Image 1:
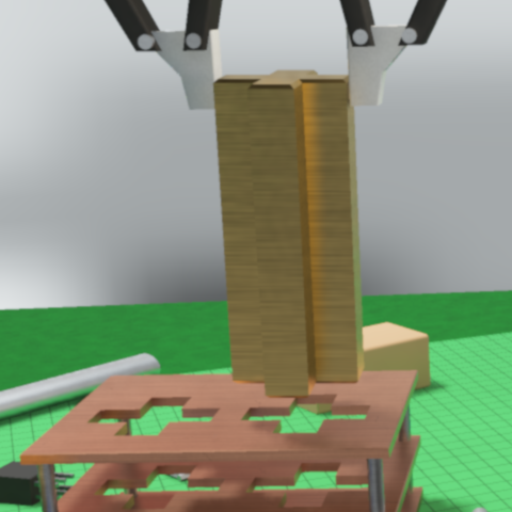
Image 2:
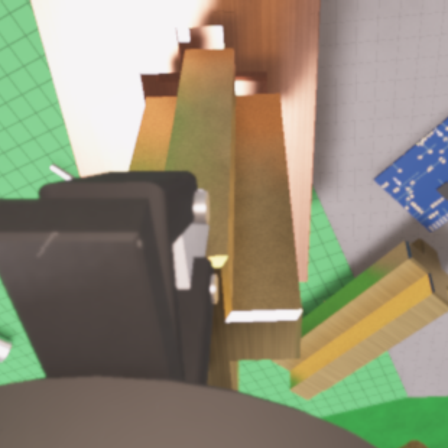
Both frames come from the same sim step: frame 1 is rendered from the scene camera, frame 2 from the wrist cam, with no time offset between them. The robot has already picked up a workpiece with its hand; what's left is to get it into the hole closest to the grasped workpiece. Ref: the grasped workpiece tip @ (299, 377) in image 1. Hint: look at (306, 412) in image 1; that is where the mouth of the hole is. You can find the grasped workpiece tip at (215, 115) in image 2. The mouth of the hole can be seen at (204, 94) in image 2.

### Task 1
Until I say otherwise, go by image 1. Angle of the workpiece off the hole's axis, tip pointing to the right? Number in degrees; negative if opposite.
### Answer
-1
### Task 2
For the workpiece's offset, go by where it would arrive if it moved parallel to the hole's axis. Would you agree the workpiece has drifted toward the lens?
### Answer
Yes
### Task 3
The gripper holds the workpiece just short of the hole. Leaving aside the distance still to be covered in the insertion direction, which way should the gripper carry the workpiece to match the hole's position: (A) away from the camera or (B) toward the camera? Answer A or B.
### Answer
A
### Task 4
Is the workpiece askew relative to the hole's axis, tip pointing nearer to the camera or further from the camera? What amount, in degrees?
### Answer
3° further
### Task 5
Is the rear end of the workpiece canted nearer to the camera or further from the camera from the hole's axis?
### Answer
nearer
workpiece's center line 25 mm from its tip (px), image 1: (295, 305)
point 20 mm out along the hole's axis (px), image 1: (302, 356)
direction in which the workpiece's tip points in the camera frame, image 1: [0.00, 0.96, 0.27]
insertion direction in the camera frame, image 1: [0.02, 0.98, 0.21]
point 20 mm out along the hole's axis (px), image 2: (198, 123)
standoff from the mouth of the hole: 13.8 mm
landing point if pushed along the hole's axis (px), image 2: (218, 95)
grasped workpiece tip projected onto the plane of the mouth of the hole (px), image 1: (302, 417)
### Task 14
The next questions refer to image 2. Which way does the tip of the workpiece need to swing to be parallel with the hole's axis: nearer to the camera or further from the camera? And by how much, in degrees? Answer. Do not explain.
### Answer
2° nearer
